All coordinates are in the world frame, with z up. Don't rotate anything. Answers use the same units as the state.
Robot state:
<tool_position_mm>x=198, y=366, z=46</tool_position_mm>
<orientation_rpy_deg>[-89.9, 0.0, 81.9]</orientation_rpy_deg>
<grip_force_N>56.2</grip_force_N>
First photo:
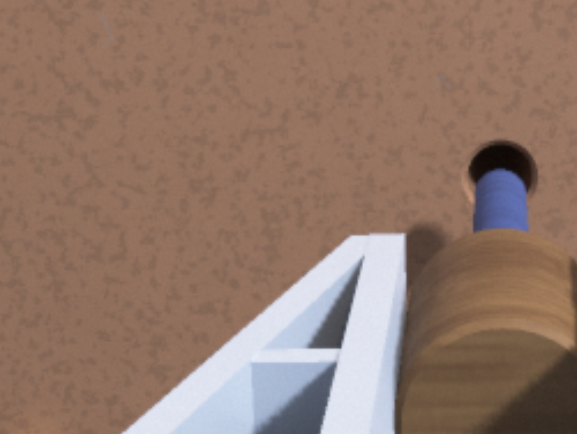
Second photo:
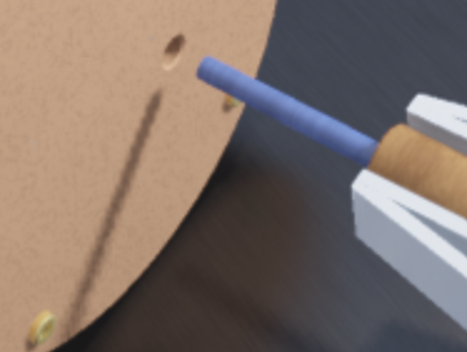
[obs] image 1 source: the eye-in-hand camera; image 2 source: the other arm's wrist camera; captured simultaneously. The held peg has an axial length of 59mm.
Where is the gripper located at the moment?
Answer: x=198, y=366, z=46
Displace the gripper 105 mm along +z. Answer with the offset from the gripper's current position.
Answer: x=0, y=0, z=105
